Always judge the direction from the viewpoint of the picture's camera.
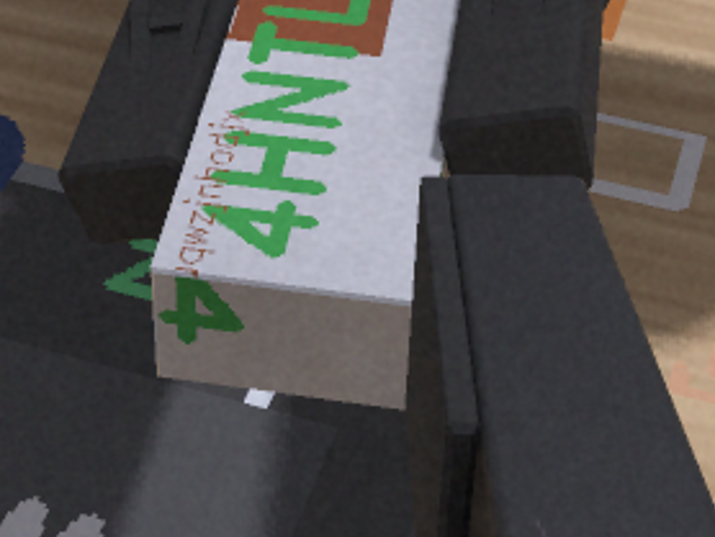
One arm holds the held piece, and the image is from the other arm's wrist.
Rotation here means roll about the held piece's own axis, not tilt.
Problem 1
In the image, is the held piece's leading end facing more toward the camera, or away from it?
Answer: toward

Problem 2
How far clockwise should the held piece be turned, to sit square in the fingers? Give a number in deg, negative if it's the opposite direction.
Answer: -17
